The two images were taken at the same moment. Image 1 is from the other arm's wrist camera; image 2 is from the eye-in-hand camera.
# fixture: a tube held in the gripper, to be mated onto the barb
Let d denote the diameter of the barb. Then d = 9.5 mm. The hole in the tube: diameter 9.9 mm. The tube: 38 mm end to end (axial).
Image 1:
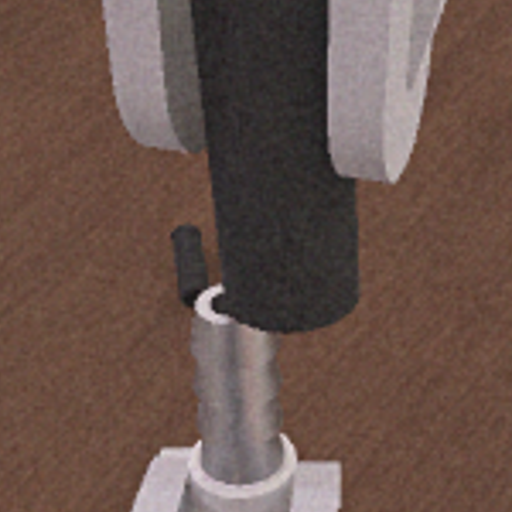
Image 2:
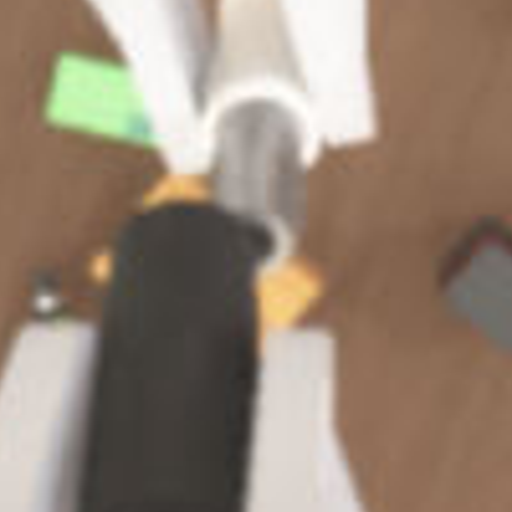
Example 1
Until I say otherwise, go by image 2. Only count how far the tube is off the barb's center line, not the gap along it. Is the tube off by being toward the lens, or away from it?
Away from the lens, 1.7 mm.

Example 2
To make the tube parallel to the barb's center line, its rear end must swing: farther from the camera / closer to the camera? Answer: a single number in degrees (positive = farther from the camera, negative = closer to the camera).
-1

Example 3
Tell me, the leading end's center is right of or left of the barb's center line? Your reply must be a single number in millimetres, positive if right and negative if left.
-5.8

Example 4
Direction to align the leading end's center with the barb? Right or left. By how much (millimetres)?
right, 5.8 mm
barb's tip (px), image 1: x=233, y=303
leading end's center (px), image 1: x=292, y=297
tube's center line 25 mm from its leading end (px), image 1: x=274, y=50
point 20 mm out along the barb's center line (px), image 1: x=221, y=116
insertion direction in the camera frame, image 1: [-0.01, 0.83, 0.56]
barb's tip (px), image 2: x=250, y=244
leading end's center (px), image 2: x=184, y=259
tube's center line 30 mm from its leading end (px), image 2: x=171, y=491
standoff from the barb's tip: 1.2 mm
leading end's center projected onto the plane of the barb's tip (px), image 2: x=185, y=252
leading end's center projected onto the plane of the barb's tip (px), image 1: x=292, y=307
